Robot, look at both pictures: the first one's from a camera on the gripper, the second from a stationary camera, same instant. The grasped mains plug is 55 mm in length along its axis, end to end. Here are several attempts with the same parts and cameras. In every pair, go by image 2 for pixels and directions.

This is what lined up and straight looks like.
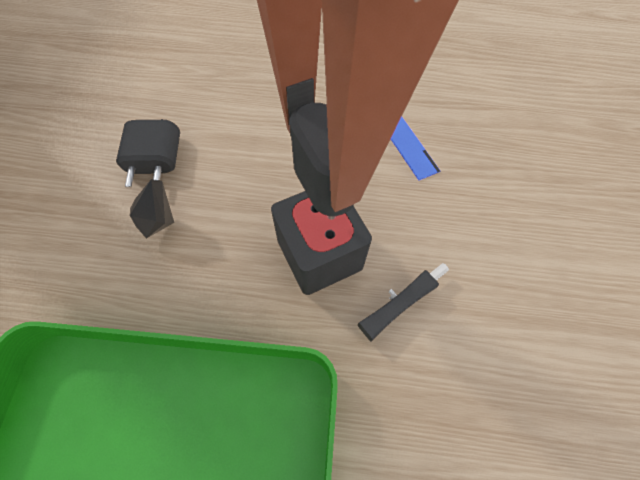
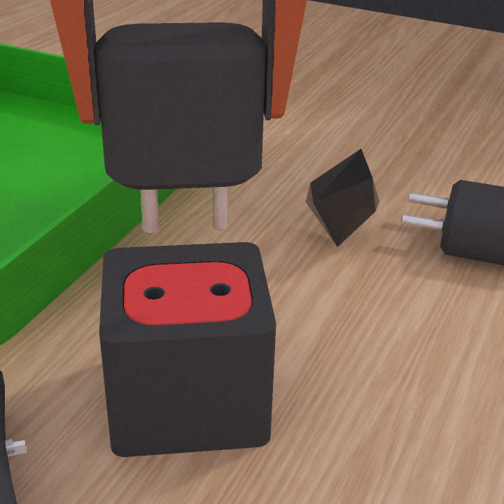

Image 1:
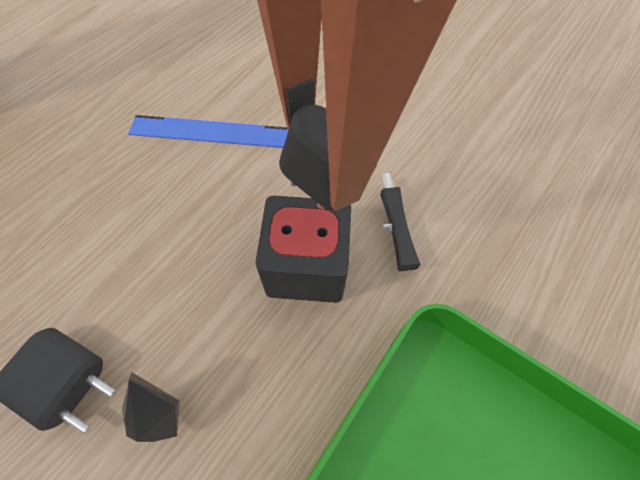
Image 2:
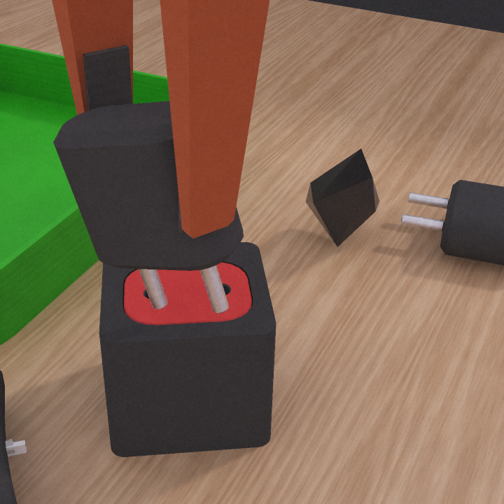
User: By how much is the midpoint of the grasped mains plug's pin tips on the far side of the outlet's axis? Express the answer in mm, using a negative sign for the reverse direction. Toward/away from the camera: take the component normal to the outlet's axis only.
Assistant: -18

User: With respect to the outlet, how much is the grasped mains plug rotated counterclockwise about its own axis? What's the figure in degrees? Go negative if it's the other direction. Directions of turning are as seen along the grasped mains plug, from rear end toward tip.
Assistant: -31.5

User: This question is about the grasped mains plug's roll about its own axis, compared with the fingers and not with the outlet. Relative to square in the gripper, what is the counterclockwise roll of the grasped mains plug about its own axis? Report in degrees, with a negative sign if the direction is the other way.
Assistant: 28.9
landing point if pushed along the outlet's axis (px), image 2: (190, 330)
